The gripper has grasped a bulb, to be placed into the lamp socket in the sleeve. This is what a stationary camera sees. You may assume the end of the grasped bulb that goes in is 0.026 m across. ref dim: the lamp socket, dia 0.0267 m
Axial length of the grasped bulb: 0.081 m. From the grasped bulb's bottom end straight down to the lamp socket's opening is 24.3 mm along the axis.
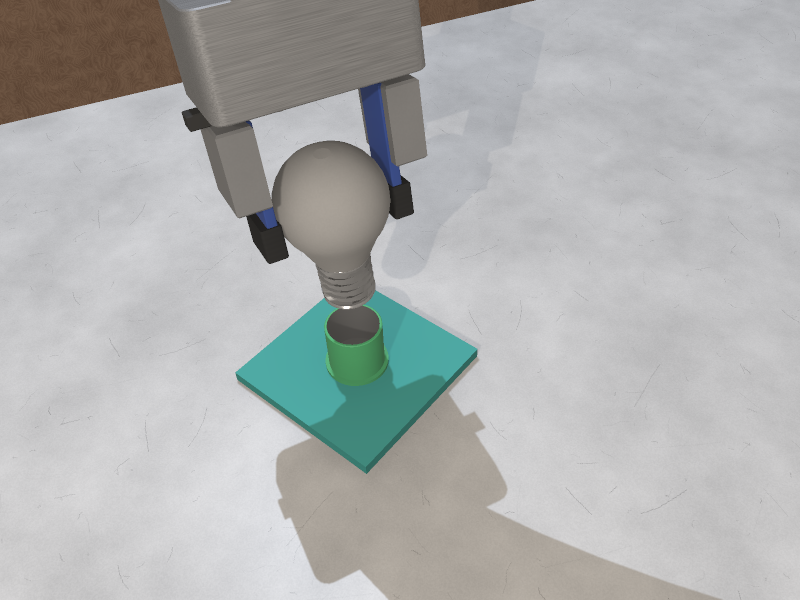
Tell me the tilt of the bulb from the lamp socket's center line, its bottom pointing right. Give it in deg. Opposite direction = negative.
+3.4

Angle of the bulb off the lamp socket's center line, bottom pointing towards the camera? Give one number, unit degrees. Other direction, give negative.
-1.3

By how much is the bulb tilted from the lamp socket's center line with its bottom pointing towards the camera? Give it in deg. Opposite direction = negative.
-1.3

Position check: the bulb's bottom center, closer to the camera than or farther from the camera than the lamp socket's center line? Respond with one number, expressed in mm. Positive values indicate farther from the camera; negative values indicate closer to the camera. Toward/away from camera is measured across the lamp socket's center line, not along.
0.0

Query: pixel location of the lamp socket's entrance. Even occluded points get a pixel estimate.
(353, 324)

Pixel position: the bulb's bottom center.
(349, 290)

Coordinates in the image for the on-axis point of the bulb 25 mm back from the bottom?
(341, 253)

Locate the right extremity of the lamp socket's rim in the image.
(379, 321)

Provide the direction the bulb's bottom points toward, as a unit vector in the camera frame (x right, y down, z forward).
[0.09, 0.67, 0.74]

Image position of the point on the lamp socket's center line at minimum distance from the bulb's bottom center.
(349, 290)

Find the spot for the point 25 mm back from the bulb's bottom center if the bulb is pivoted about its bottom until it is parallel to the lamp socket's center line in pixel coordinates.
(345, 252)

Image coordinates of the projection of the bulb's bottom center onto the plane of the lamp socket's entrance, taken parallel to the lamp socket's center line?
(353, 324)

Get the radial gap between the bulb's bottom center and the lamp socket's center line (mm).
0.0

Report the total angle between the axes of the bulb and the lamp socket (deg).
3.6
